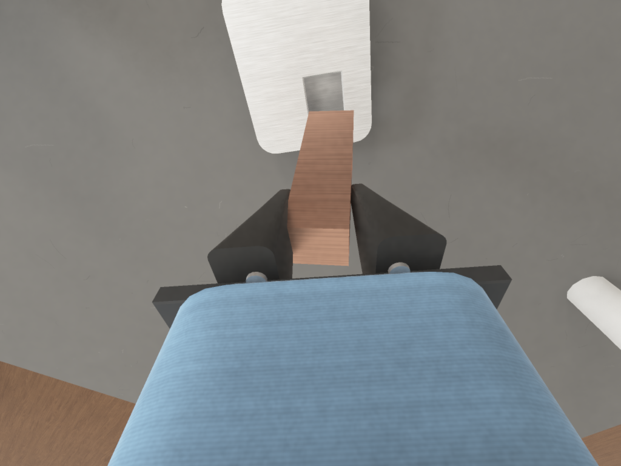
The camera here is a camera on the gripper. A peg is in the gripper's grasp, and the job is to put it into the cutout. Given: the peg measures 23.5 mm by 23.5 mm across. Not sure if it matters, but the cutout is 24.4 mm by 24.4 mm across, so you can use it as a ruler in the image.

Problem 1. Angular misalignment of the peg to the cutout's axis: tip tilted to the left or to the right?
right

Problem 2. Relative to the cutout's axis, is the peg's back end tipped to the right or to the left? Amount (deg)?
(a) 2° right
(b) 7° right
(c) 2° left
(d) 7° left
d

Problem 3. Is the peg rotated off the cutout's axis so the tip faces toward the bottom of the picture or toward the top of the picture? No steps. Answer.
up

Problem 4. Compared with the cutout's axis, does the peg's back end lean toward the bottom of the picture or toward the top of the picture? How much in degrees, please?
down, 15°
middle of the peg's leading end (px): [332, 131]
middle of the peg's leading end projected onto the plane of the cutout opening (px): [327, 110]
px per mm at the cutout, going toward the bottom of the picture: 1.6
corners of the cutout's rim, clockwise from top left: [303, 78], [341, 72], [344, 112], [309, 117]
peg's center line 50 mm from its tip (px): [324, 193]

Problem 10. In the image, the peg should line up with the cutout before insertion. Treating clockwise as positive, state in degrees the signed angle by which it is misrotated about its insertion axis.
+4°

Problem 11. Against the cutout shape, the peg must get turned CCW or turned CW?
CCW
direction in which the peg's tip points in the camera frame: [0.11, -0.78, 0.62]

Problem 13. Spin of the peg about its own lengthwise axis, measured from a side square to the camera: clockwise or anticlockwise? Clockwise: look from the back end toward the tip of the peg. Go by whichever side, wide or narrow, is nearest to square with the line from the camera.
anticlockwise
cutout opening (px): [324, 95]

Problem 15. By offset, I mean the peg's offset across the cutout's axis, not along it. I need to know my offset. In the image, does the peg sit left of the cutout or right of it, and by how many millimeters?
Right of it, 2 mm

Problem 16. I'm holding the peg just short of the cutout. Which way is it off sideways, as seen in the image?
Right.

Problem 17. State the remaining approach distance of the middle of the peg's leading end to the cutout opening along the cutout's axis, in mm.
Can't tell exactly from nearly end-on: roughly 32 to 54 mm. A look from the side would settle it.
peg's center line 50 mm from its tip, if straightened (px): [339, 169]
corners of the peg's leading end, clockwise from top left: [309, 111], [353, 110], [352, 149], [313, 149]

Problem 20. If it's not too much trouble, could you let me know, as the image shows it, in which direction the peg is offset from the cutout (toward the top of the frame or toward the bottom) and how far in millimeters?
Toward the bottom of the frame, 9 mm

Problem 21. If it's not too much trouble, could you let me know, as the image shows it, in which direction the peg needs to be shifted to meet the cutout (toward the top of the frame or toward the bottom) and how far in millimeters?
Toward the top of the frame, 9 mm
